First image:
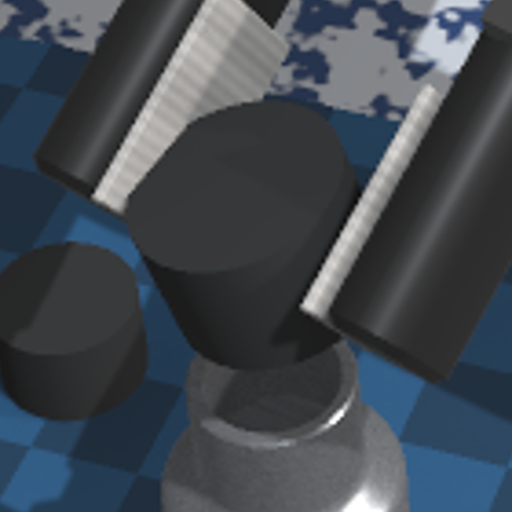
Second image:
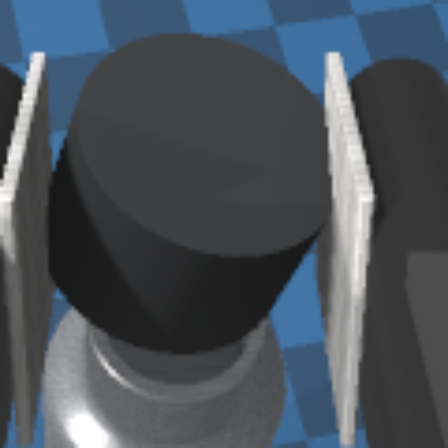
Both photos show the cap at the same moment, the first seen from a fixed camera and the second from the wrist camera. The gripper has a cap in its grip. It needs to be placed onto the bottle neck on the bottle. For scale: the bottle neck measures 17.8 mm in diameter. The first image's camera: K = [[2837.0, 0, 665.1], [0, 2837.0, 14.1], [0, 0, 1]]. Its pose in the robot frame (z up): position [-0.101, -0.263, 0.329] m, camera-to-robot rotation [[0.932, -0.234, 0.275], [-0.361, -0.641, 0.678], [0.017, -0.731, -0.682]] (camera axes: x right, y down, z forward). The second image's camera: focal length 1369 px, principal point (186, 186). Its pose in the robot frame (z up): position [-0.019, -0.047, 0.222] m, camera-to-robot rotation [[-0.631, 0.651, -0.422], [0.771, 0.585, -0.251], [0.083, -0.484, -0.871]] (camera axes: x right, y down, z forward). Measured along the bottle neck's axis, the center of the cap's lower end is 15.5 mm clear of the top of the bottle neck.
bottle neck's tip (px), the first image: (271, 377)
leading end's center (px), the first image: (283, 284)
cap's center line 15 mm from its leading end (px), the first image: (234, 185)
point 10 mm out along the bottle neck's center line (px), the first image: (264, 313)
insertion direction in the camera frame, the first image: [-0.02, 0.73, 0.68]
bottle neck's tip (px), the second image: (178, 313)
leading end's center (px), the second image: (162, 244)
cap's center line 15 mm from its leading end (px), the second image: (212, 139)
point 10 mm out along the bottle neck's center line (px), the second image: (186, 269)
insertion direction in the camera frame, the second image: [-0.08, 0.48, 0.87]
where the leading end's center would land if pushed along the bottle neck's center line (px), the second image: (151, 316)
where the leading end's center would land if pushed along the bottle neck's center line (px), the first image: (294, 384)

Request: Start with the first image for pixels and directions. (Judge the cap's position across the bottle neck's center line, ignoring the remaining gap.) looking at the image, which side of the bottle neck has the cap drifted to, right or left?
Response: right

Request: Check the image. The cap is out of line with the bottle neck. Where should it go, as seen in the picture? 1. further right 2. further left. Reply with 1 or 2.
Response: 2

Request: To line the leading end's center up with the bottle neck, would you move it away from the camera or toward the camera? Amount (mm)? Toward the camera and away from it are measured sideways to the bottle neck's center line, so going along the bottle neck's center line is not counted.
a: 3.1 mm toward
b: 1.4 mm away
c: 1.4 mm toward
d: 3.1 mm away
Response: b

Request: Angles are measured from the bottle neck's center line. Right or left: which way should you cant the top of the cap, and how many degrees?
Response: Right, 14 degrees

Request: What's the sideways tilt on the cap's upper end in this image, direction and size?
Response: Left, 14°

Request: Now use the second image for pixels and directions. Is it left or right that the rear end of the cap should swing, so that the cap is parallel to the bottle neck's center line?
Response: left

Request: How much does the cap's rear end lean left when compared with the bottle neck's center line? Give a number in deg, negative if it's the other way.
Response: -10
